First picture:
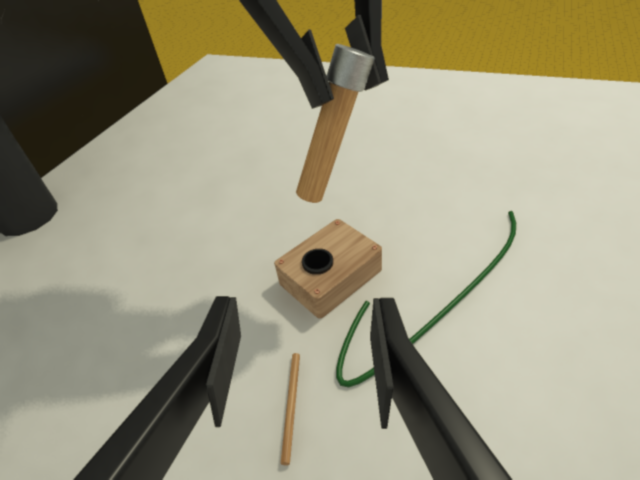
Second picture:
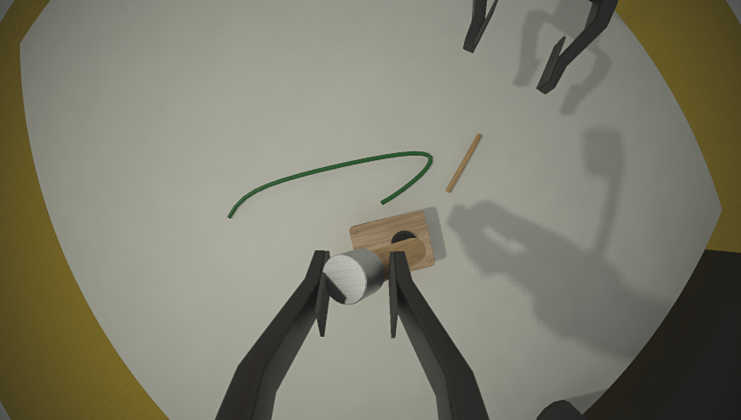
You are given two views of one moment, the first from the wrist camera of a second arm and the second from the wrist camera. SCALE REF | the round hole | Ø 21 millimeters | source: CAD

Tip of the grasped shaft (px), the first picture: [308, 196]
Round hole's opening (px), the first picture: [317, 259]
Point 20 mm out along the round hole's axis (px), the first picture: [314, 241]
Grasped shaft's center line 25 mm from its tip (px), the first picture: [319, 163]
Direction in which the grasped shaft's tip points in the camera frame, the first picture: [-0.29, 0.83, 0.47]
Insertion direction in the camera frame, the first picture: [0.10, 0.71, 0.70]
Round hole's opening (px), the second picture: [404, 244]
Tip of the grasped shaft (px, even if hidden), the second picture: [414, 250]
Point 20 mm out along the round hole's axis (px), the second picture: [407, 246]
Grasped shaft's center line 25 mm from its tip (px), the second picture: [401, 256]
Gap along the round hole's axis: 64.0 mm
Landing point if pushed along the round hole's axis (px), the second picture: [404, 242]
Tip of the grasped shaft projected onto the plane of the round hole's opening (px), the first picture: [317, 260]
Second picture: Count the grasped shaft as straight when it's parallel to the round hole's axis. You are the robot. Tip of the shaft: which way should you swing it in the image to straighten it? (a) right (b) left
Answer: b
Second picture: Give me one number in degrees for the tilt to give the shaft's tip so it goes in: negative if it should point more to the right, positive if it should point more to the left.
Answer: +27°
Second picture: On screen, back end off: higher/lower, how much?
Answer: Lower, 2°
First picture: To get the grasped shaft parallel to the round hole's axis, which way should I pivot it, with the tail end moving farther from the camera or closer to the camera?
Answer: Closer
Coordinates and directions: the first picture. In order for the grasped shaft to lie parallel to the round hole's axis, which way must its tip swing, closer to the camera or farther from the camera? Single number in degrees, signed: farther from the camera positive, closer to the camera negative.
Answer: 13
